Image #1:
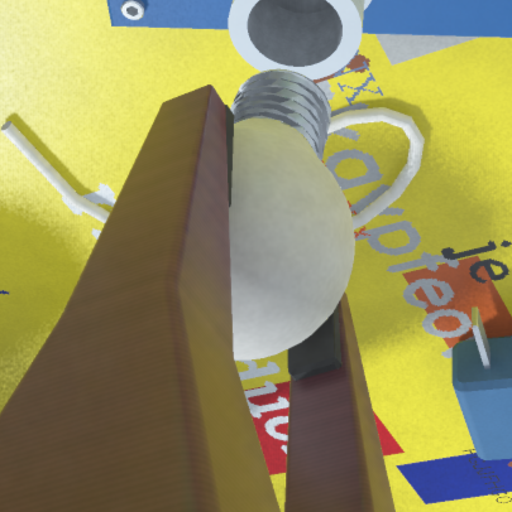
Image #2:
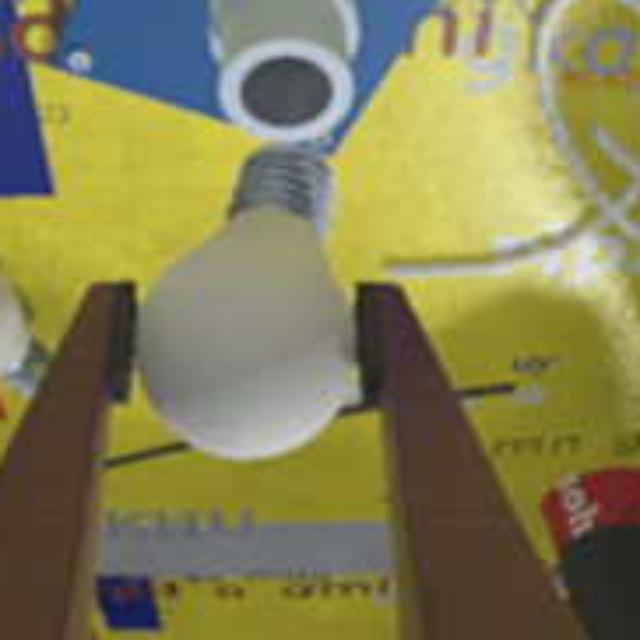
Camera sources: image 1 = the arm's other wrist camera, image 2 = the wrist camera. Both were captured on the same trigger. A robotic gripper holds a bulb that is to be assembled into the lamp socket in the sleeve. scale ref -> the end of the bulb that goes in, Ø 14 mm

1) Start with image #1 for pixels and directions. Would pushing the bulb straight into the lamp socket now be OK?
No. Tilt the bulb's rear end 5.2° to the right and 10.1° away from the viewer, pivoting on its leading end. Then slide it straight in.
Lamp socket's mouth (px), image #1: [294, 29]
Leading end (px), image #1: [282, 110]
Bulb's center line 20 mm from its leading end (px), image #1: [255, 192]
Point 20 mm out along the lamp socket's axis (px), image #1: [281, 117]
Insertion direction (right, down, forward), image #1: [0.11, -0.71, 0.70]
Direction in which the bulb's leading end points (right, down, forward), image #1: [0.17, -0.56, 0.81]
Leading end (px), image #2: [289, 177]
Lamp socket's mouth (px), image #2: [286, 92]
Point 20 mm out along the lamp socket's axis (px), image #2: [289, 184]
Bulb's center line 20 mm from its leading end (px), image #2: [262, 282]
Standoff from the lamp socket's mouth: 18.7 mm
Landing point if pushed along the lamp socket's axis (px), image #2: [286, 92]
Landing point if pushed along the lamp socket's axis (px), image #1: [295, 28]
